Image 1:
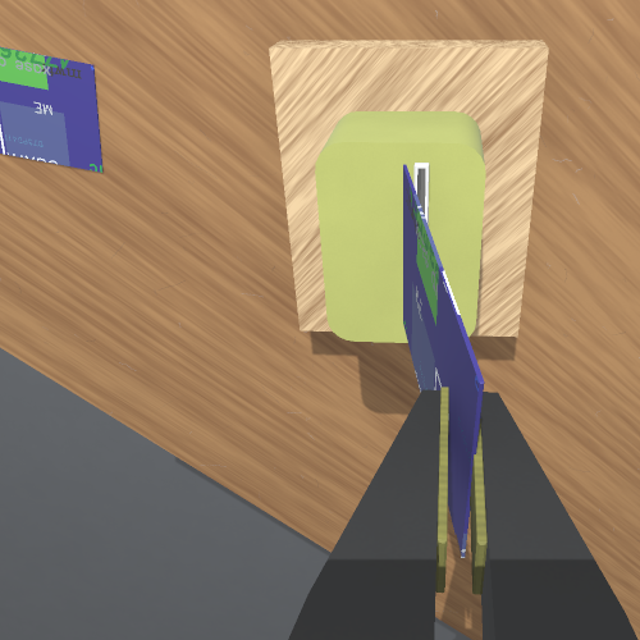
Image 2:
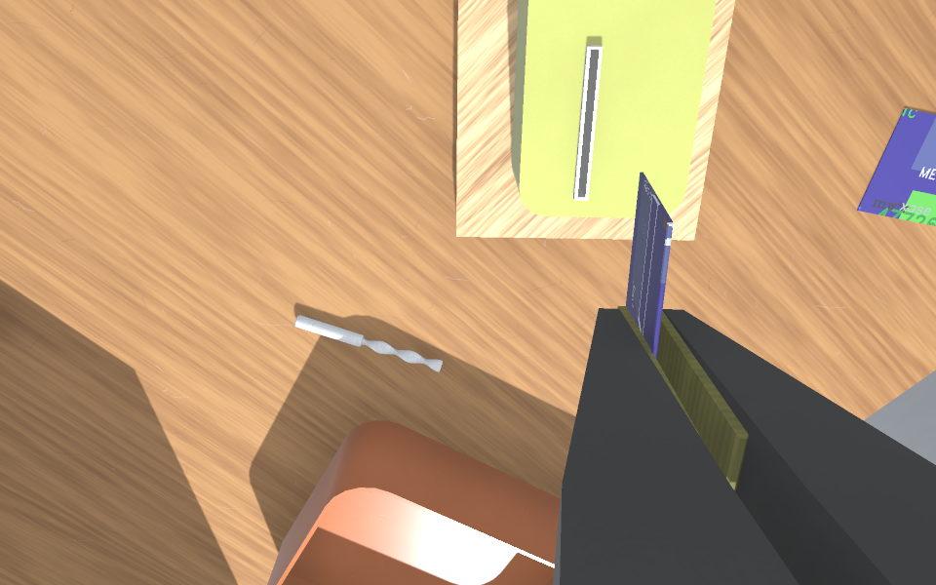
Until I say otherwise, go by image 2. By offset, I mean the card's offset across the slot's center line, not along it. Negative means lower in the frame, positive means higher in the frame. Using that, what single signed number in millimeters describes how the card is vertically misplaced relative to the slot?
-28 mm
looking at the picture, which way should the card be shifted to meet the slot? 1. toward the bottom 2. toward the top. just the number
2
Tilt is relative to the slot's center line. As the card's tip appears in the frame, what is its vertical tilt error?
Tip tilted down
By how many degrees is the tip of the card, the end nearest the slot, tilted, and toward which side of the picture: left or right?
12° to the right
